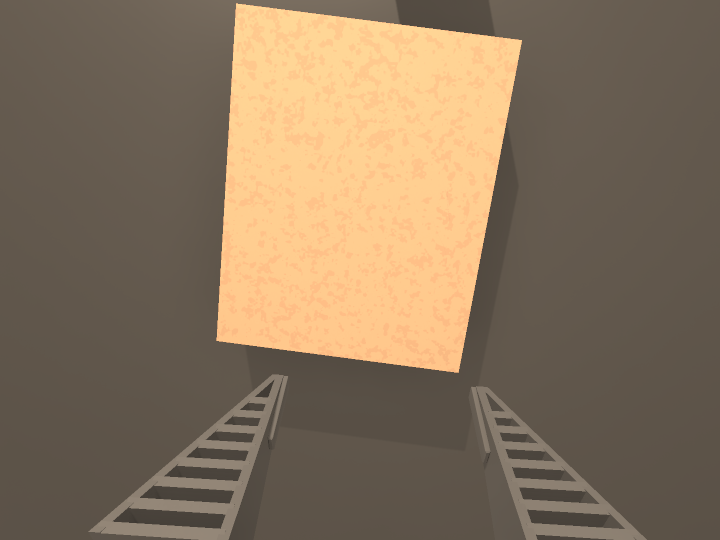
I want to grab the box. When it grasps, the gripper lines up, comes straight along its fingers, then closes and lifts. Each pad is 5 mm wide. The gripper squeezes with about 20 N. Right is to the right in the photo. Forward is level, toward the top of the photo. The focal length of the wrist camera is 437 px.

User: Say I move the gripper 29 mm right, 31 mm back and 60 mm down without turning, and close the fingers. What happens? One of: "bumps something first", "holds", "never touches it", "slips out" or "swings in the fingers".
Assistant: never touches it

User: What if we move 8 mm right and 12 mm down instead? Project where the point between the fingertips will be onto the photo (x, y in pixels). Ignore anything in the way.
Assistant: [401, 370]

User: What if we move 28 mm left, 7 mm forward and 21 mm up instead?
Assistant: [283, 395]

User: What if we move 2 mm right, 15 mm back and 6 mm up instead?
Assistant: [385, 435]

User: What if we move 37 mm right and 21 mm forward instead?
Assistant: [492, 327]

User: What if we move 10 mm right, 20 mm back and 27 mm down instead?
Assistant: [401, 400]

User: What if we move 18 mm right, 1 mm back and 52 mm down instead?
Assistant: [418, 334]

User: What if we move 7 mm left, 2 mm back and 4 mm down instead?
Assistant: [357, 384]

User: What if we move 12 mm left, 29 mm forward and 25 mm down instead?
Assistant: [348, 283]
